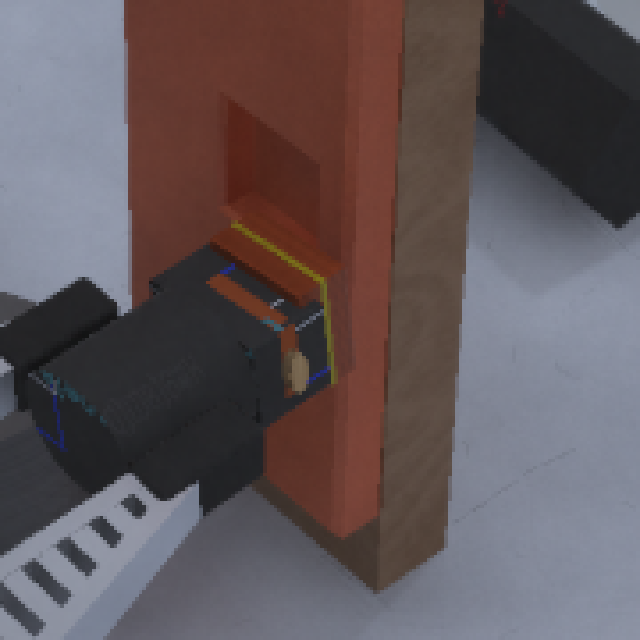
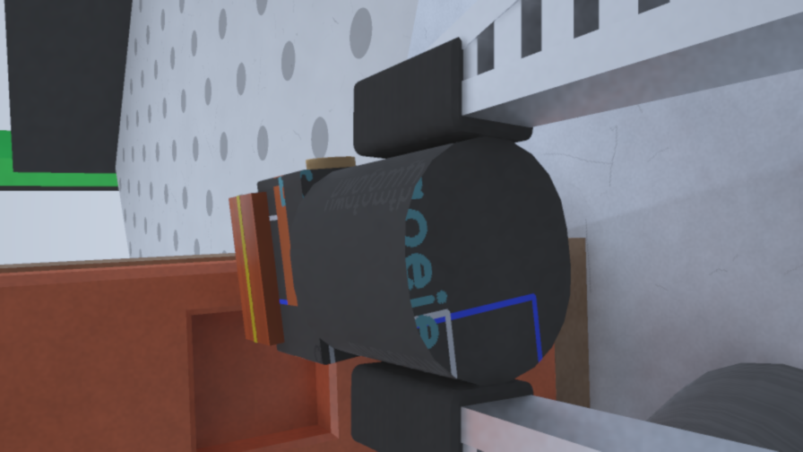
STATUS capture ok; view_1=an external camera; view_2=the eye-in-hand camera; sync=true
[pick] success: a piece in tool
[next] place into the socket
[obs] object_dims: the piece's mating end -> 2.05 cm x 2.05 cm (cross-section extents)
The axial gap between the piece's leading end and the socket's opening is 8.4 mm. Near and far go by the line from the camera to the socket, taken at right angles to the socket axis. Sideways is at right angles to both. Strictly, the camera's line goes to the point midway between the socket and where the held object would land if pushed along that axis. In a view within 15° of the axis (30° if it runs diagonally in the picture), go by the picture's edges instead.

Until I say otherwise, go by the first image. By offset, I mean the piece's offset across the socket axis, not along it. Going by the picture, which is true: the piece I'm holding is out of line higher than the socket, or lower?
lower
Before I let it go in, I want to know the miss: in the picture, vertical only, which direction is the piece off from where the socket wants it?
Down
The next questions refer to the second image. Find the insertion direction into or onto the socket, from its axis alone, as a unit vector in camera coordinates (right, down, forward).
[-0.52, 0.00, 0.86]
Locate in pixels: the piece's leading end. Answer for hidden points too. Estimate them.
(298, 259)
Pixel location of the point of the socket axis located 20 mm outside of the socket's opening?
(315, 405)
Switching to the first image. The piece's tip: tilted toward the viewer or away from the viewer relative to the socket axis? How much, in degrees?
toward, 2°
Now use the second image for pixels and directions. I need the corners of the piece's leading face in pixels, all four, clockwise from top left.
(229, 201), (345, 191), (359, 309), (246, 334)
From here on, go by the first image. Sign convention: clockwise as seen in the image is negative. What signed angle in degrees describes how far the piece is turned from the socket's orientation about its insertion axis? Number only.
5
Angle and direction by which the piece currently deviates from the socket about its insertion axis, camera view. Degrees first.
5° counterclockwise
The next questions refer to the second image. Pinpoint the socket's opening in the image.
(267, 378)
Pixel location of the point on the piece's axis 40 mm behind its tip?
(466, 259)
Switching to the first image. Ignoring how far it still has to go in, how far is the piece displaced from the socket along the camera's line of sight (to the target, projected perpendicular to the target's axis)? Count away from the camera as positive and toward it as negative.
-10.8 mm
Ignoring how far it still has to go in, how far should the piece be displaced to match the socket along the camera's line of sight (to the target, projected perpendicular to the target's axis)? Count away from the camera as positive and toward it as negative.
+10.8 mm
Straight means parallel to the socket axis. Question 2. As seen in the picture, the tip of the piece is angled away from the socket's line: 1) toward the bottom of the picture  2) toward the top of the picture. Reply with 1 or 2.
2
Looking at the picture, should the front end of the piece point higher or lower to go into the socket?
lower
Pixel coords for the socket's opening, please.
(267, 187)
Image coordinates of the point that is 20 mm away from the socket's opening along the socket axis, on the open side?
(168, 241)
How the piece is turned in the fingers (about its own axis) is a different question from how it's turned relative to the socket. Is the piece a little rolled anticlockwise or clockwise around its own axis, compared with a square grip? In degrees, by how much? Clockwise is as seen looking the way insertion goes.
anticlockwise, 8°
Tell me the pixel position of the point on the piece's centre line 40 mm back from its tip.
(102, 423)
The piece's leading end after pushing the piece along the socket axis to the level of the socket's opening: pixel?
(348, 263)
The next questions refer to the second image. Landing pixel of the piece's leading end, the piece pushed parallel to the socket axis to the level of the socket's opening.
(279, 257)
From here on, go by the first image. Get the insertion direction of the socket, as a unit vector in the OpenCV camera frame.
[0.69, -0.36, 0.63]
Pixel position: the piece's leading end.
(307, 287)
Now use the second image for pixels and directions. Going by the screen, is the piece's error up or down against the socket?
The error is up on the screen.
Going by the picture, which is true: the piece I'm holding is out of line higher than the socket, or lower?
higher
